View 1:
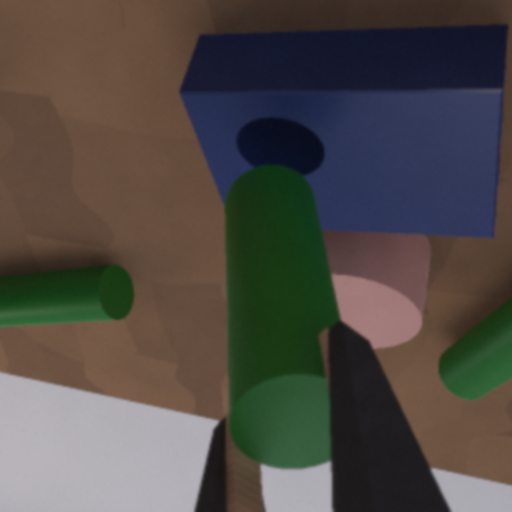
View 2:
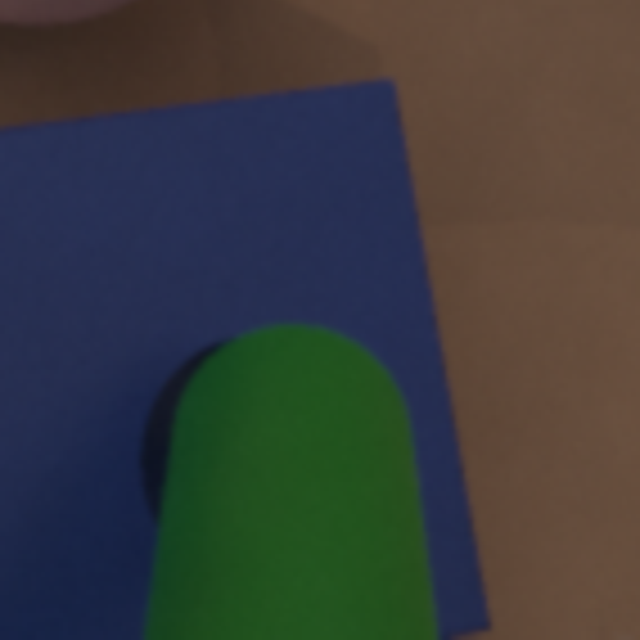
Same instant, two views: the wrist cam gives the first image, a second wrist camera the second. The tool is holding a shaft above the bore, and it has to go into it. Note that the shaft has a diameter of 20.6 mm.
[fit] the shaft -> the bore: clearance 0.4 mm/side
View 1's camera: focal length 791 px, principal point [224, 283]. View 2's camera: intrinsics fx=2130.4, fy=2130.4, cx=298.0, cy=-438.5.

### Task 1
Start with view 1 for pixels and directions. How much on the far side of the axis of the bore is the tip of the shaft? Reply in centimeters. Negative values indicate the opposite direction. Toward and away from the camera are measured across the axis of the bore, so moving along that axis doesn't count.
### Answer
0.06

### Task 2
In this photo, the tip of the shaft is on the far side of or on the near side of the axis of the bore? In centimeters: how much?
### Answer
0.06 cm to the far side

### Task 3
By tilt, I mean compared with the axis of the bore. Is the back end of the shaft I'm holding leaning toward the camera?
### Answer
Yes.

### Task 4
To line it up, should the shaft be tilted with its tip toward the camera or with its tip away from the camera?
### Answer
Tilt it 27° with its tip toward the camera.

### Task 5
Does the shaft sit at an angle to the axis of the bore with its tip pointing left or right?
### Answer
left

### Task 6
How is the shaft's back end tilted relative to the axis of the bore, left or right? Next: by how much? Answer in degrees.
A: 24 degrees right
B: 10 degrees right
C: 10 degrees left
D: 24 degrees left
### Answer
B

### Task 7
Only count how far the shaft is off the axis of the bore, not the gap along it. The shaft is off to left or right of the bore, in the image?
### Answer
Right

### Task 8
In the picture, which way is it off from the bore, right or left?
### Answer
right
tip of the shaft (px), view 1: [269, 205]
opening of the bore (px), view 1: [280, 148]
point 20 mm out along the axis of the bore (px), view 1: [262, 216]
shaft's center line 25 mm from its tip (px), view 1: [277, 266]
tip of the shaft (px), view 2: [292, 444]
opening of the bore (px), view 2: [253, 458]
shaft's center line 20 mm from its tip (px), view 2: [291, 552]
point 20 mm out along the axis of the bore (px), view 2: [314, 453]
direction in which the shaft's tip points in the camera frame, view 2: [0.00, 0.00, 1.00]
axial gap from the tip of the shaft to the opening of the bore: 1.63 cm
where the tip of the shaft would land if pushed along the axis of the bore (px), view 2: [244, 449]
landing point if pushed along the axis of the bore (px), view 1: [283, 151]

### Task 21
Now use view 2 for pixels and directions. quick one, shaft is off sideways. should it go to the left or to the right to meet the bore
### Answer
to the right

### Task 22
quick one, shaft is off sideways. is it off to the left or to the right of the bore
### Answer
to the left
